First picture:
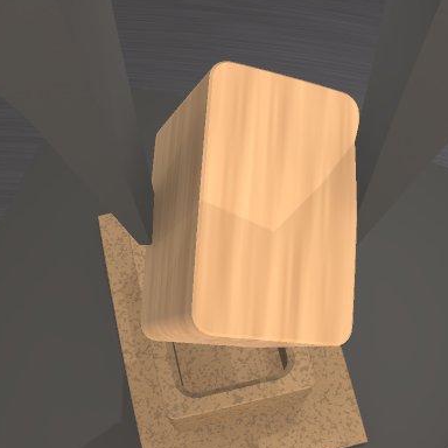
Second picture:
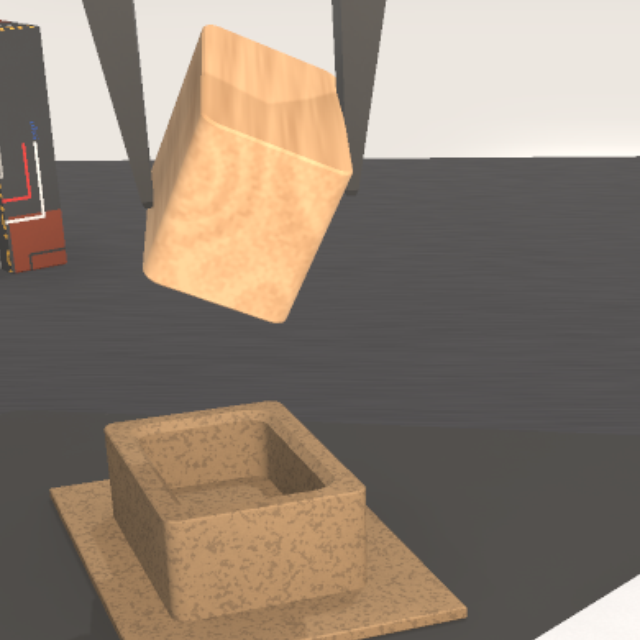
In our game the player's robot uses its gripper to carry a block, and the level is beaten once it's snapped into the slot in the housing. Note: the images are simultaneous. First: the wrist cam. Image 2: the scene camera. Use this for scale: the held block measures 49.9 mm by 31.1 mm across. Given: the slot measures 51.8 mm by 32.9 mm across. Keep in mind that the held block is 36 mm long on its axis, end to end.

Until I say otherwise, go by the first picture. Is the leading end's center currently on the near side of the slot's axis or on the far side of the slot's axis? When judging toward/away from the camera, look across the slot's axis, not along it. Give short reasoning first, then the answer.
The first picture: leading end at (212, 235), slot at (218, 302)
The second picture: leading end at (215, 245), slot at (227, 455)
Let g be the gap along the axis, d the offset away from the first picture's camera, and s the offset to the right in the first picture
s ≈ -0.1 mm
In the first picture it looks 15.4 mm out along the axis: 0.36 g + 0.93 d = 15.4
In the second picture it looks 45.2 mm out along the axis: 0.93 g + 0.36 d + 0.04 s = 45.2
Solving: g = 49.6 mm, d = -2.7 mm
So: Near side
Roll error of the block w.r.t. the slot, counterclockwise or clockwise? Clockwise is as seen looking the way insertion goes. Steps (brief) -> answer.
Across its leading end, its midline runs from (206, 342) to (219, 137)
Matched to the slot, that would run from (230, 340) to (196, 135)
So it's rolled about 14° clockwise
So: Clockwise
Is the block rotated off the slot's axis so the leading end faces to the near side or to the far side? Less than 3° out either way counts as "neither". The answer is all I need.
Far side
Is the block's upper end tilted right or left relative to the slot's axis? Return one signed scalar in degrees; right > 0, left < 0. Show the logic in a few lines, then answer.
Leading end at (212, 235)
30 mm back along its center line: (270, 207)
If it were straight, that would be at (207, 162)
The difference has a component of 59.3 px right
At about 5.44 px/mm, that's 59.3 / 5.44 = 10.9 mm
Its upper end leans asin(10.9 / 30) = 21° that way, so its leading end points left
So: 21
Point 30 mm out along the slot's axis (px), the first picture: (215, 260)
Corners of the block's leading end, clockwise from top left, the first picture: (158, 126), (277, 149), (266, 346), (141, 337)
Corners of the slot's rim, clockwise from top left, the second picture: (133, 428), (261, 410), (331, 483), (188, 507)
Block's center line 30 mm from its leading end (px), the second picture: (265, 121)
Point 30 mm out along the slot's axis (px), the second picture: (219, 330)
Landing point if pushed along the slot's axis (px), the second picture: (229, 459)
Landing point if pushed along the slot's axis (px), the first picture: (218, 310)
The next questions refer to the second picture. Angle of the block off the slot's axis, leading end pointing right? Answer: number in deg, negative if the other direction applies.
-23
